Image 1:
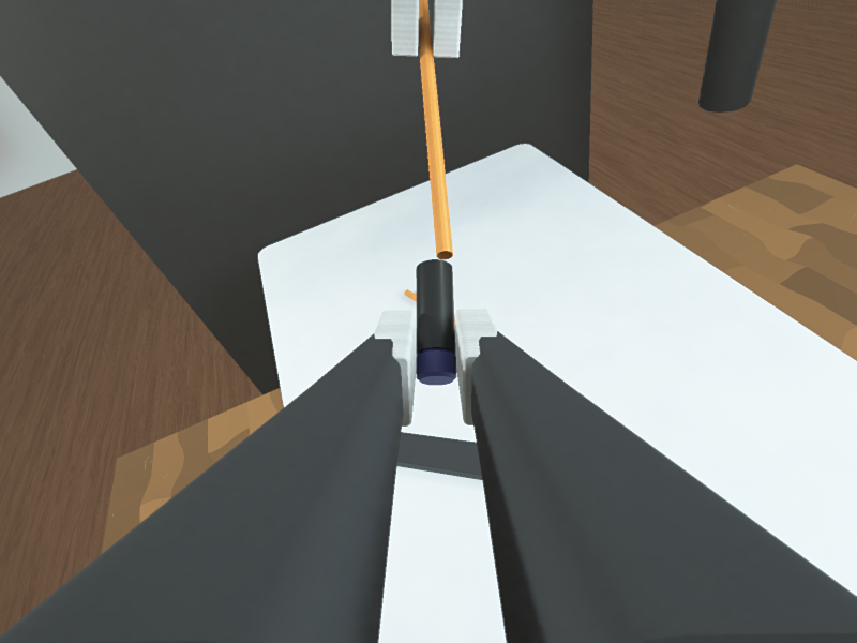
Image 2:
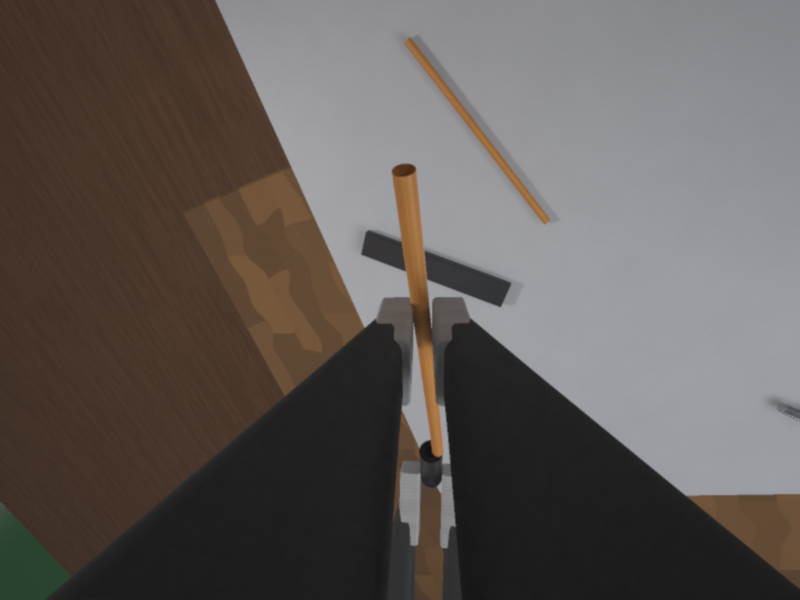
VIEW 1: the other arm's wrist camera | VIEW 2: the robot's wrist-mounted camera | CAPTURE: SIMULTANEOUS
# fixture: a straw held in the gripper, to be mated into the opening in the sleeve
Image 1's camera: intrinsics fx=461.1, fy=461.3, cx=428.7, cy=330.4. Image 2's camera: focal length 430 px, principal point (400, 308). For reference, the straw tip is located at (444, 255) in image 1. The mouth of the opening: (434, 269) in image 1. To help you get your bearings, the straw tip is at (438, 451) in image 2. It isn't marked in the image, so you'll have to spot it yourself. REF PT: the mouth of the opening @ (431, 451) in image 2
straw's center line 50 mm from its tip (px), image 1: (434, 144)
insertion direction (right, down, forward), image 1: [0.01, 0.92, -0.38]
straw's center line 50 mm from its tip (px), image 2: (432, 404)
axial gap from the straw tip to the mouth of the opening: 4 mm
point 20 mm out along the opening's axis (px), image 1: (433, 220)
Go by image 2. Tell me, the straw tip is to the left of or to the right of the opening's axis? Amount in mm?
right, 4 mm
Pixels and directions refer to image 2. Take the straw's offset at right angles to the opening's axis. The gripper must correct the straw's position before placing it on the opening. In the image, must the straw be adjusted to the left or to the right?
To the left
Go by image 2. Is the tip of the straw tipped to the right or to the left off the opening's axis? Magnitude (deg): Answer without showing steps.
right, 3 deg
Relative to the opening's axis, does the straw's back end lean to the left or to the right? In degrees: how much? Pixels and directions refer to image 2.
left, 3 deg
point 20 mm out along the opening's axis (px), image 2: (430, 435)
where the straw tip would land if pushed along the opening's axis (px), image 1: (445, 266)
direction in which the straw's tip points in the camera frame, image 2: [0.11, 0.65, 0.75]
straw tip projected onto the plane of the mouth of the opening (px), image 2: (438, 454)
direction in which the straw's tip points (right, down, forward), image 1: [0.07, 0.92, -0.38]
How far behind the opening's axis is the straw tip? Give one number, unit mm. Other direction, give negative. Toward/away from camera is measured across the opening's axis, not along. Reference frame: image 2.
-2
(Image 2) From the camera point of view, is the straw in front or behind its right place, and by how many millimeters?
In front, 2 mm
